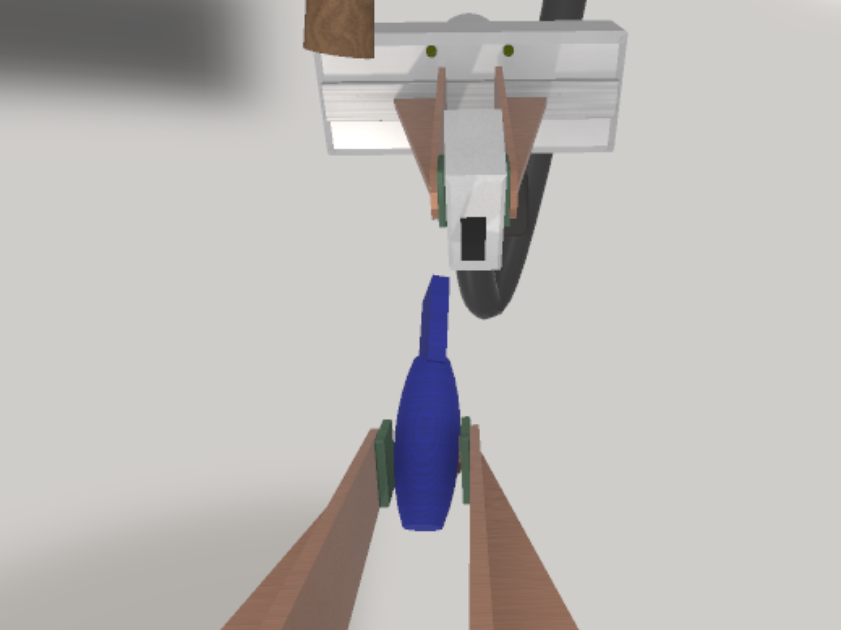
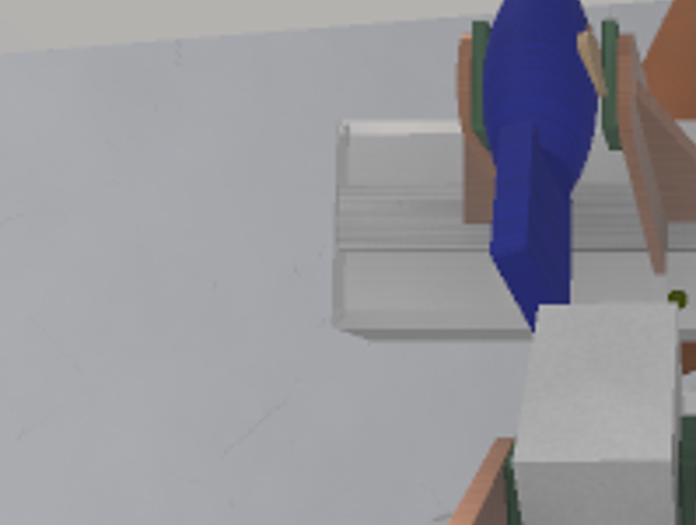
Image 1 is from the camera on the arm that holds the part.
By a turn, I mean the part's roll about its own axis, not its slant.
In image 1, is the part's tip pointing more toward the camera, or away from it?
away
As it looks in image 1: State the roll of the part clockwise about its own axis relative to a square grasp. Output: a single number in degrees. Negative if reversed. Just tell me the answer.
15
